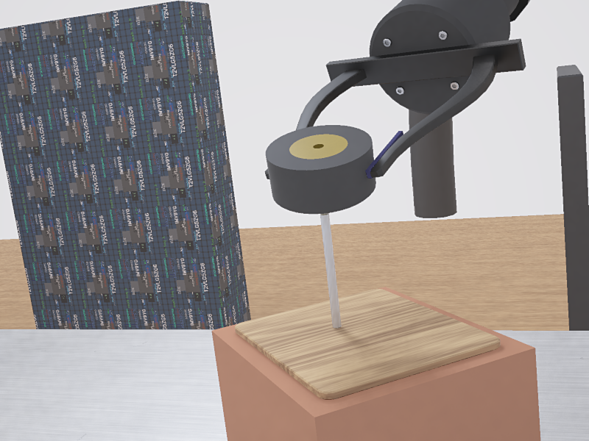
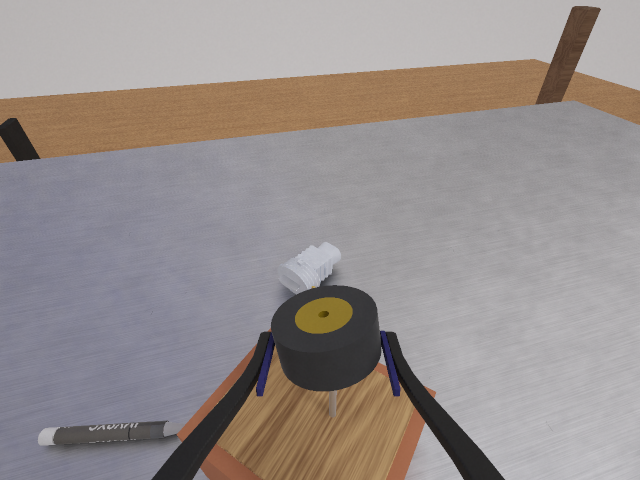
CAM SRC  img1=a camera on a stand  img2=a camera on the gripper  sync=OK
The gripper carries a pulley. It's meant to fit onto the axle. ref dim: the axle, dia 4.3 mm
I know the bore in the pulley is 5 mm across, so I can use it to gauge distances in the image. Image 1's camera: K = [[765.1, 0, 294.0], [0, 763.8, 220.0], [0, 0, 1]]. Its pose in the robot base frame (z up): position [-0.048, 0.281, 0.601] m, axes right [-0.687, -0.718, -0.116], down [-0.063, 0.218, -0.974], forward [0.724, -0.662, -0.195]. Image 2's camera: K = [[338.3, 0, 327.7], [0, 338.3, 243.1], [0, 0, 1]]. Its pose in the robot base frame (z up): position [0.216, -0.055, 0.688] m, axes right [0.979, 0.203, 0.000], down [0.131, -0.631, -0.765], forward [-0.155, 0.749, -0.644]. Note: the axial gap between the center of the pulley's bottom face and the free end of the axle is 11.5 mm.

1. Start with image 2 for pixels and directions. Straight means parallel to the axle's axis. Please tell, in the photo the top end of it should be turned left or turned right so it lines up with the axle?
right
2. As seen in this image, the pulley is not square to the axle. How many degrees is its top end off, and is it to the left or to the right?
9 degrees, to the left
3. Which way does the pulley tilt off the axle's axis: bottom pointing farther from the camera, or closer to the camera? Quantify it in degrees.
closer, 15°
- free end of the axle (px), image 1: (324, 213)
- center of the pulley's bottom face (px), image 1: (324, 189)
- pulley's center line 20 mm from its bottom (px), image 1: (318, 150)
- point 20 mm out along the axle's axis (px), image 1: (319, 171)
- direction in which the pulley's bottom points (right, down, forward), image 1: [0.13, 0.86, 0.49]
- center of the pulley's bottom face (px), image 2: (330, 351)
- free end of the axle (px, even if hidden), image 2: (333, 364)
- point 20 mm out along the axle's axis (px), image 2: (333, 341)
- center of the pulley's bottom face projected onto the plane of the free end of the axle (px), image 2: (330, 364)
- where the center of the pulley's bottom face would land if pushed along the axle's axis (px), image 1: (326, 213)
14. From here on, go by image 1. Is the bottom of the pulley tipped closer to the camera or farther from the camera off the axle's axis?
farther
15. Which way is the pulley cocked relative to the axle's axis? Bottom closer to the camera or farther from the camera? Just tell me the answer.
farther
